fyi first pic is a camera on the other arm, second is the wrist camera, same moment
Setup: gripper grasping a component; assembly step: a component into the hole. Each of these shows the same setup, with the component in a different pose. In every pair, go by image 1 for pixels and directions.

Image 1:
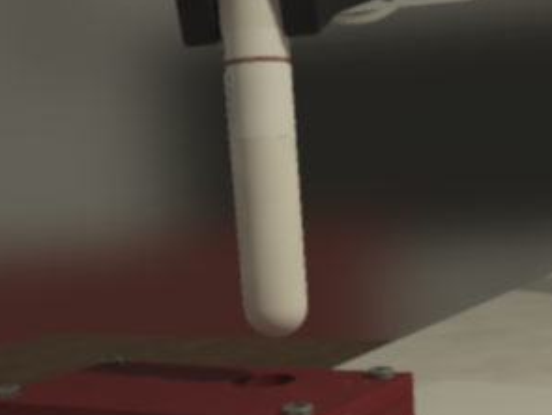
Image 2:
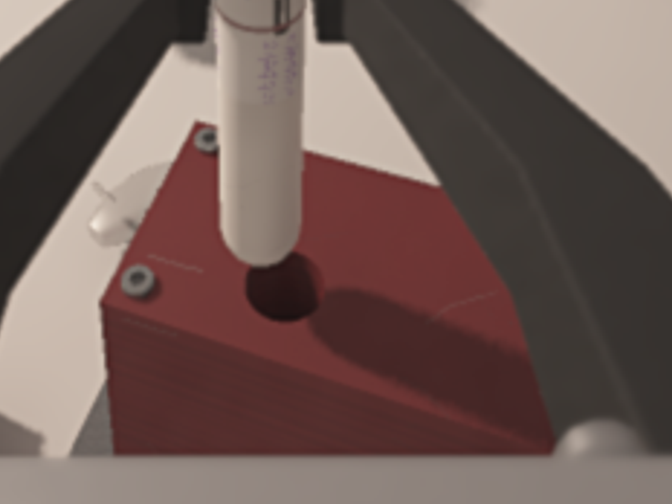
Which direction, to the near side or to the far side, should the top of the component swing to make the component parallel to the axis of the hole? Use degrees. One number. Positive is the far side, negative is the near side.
-2.0
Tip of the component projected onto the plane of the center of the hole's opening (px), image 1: (281, 379)
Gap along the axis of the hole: 10.3 mm

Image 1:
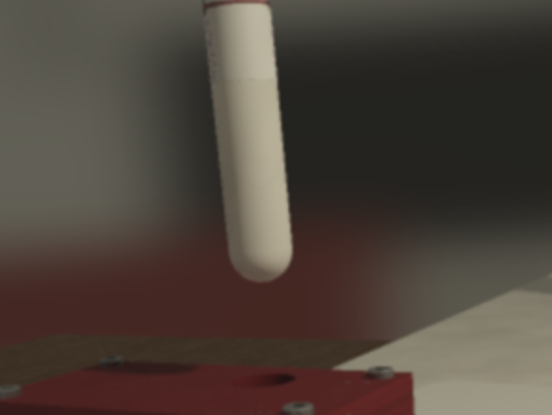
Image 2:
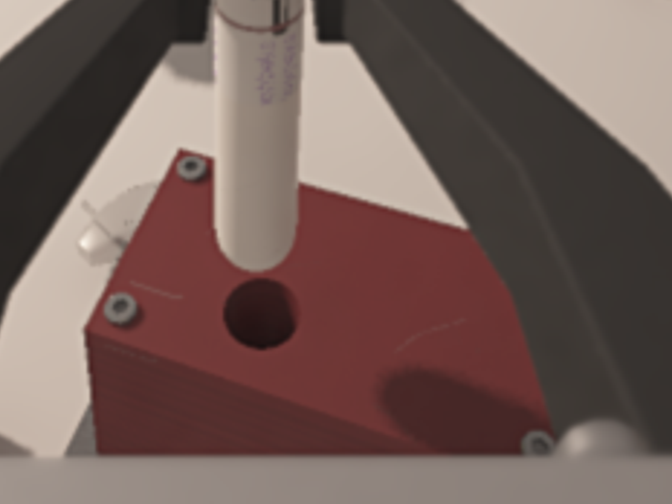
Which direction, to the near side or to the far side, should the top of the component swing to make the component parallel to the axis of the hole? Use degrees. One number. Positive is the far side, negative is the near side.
-0.7
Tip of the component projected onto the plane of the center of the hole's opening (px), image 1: (271, 376)
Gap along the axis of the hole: 22.6 mm

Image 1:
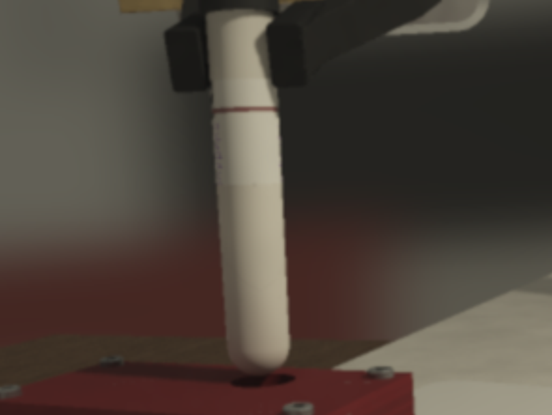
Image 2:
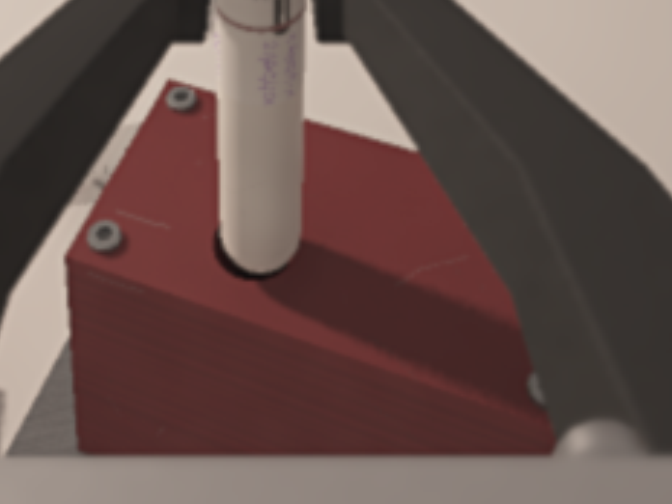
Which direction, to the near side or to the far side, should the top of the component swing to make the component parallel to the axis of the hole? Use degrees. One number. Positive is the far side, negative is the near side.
+0.8
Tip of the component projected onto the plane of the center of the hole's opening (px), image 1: (260, 378)
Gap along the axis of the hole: 0.8 mm

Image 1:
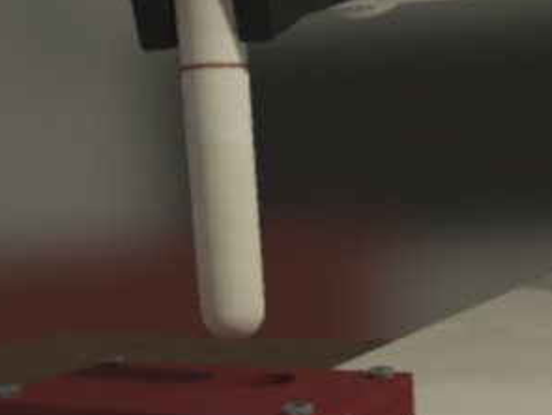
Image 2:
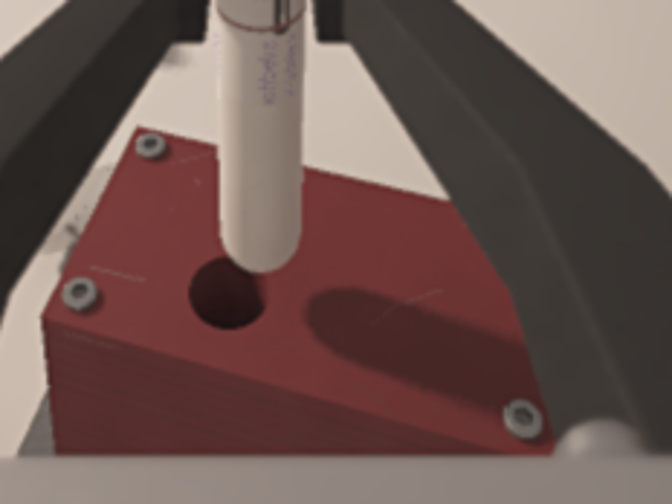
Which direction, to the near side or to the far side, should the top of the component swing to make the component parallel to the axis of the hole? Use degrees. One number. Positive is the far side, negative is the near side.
+0.3
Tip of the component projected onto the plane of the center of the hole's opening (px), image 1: (239, 381)
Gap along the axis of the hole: 9.9 mm
